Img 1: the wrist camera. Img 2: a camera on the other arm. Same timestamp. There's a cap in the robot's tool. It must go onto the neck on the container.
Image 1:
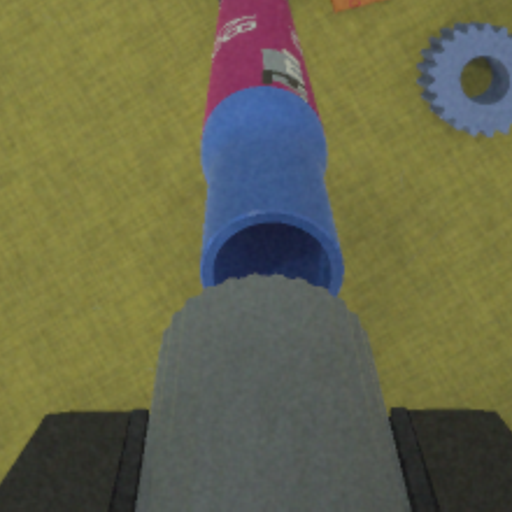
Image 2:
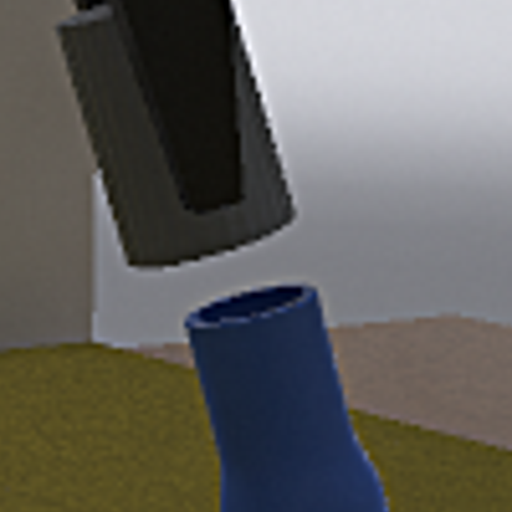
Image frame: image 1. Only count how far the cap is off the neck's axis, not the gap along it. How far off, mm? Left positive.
1.3 mm
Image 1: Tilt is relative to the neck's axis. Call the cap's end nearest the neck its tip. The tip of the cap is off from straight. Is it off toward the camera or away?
toward
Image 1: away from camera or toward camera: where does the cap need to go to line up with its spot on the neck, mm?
toward camera, 2.5 mm
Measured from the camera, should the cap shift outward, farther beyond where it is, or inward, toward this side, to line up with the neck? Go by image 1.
Inward
